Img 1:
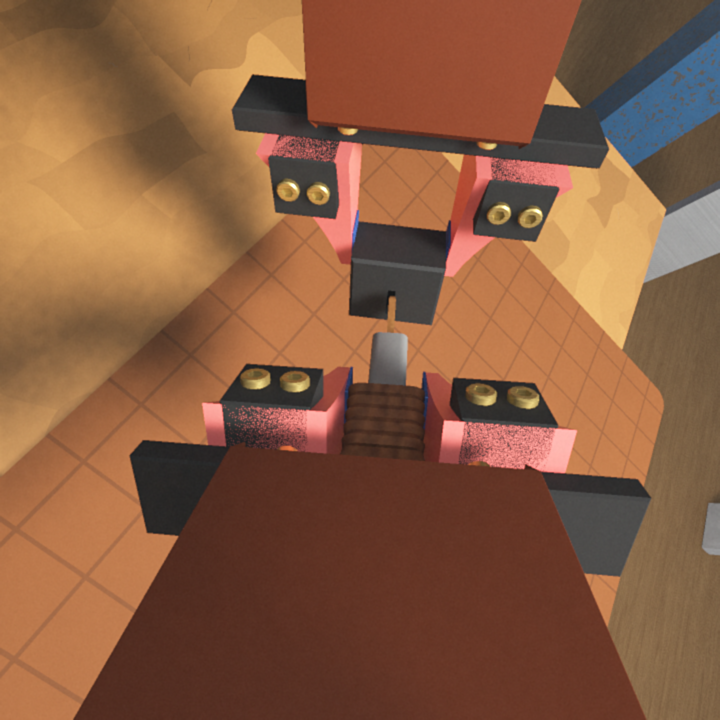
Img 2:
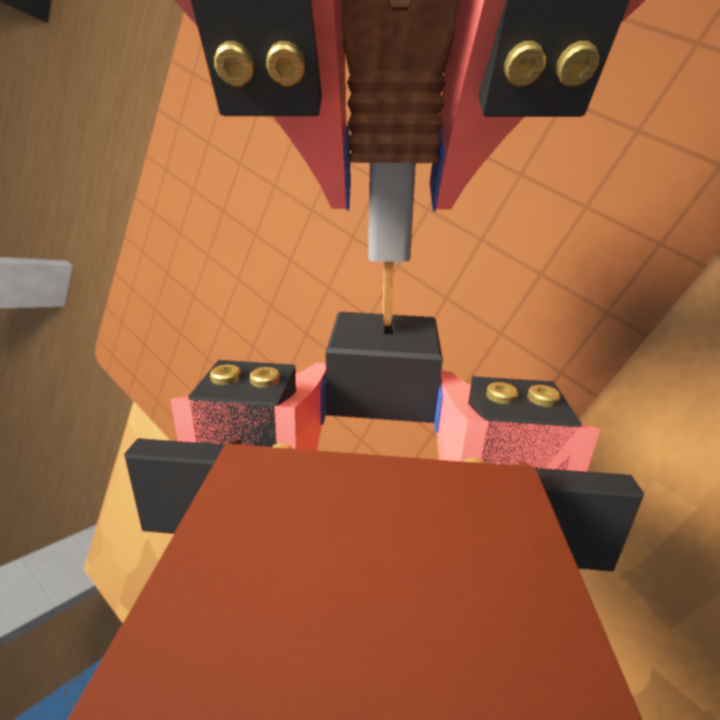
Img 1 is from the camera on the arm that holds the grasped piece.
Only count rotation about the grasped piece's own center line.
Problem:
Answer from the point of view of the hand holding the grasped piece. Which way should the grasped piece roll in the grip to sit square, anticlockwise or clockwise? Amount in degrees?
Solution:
0°
